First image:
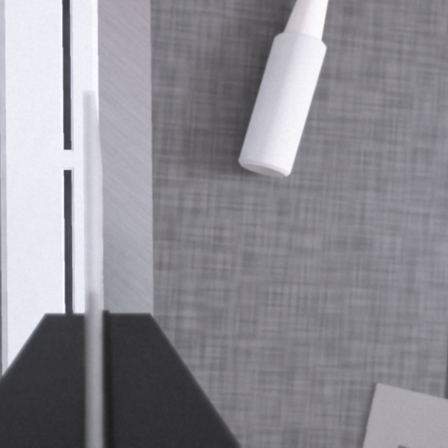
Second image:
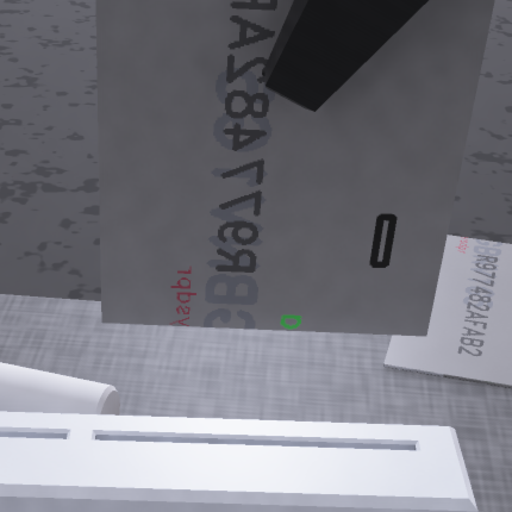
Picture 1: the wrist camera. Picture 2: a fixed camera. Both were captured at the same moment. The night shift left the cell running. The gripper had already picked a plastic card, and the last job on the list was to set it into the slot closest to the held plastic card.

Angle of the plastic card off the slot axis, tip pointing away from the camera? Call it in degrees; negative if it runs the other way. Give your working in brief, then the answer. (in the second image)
If it were straight, the plastic card would be seen about 60° from end-on
It's seen about 53° from end-on
Its tail end leans 60 - 53 = 7° closer to the camera, so its tip points farther from the camera
Final answer: +7
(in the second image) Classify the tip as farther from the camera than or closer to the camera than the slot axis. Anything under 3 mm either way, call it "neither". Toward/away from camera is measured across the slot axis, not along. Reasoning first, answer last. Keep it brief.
Tip at (264,328), slot at (256,440)
Gap along the axis ≈ 18.7 mm
Pushed straight in, it lands at (258,421)
Its miss has a component of 18.4 px farther from the camera
Scale that way ≈ 3.27 px/mm
Offset = 18.4 / 3.27 = 5.6 mm
Final answer: Farther
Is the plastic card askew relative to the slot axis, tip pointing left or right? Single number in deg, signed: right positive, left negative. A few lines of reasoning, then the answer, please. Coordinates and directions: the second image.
Tip at (264,328)
30 mm back along its center line: (279,168)
If it were straight, that would be at (276,157)
The difference has a component of 3.3 px right
At about 6.62 px/mm, that's 3.3 / 6.62 = 0.5 mm
Its tail end leans asin(0.5 / 30) = 1° that way, so its tip points left
Final answer: -1
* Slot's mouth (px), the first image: (68,284)
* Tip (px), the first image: (101,295)
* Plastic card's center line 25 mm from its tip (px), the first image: (99,313)
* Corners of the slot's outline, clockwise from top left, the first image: (63,171), (71,171), (73,398), (65,398)
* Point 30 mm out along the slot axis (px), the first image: (79,300)
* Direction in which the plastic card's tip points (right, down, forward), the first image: [0.01, 0.00, 1.00]
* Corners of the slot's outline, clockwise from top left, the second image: (98,431), (413,442), (414,448), (97,438)
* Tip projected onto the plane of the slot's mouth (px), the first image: (92,286)
